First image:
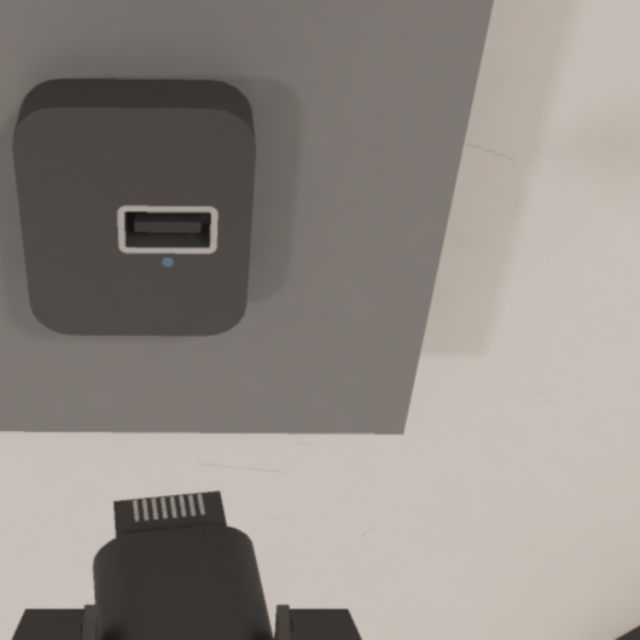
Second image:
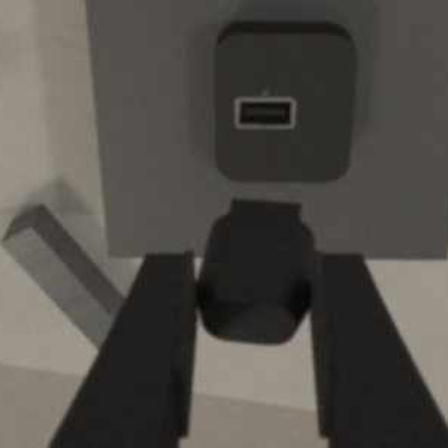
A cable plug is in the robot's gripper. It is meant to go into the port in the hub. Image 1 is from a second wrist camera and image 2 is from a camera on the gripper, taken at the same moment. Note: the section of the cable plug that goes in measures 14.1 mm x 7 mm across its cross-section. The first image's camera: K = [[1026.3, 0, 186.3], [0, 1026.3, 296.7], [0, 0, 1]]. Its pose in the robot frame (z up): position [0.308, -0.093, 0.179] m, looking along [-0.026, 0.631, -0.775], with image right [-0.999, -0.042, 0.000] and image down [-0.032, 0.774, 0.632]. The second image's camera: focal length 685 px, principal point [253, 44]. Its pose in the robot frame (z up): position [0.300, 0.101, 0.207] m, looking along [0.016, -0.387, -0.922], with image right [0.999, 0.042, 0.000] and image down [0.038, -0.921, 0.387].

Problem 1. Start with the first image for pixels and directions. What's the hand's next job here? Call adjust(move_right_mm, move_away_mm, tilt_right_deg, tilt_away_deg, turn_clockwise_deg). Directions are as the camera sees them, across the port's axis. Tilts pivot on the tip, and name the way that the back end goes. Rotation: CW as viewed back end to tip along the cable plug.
adjust(-0.8, -6.7, -7, 2, 1)

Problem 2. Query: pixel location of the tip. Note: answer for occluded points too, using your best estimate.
[167, 512]

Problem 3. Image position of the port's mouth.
[167, 230]

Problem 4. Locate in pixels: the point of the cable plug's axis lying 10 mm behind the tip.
[175, 573]

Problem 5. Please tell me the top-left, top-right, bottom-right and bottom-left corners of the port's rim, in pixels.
[124, 211], [211, 211], [210, 248], [125, 247]

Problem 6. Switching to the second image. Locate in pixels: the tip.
[266, 213]

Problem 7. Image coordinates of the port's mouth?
[265, 113]

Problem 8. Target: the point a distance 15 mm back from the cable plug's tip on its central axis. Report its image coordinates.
[257, 265]

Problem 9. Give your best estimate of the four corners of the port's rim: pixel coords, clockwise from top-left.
[239, 101], [291, 101], [290, 125], [239, 124]

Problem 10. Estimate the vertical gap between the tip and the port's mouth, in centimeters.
5.51

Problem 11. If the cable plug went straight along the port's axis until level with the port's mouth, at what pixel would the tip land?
[263, 92]

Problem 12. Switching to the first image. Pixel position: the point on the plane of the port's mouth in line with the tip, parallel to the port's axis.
[171, 261]
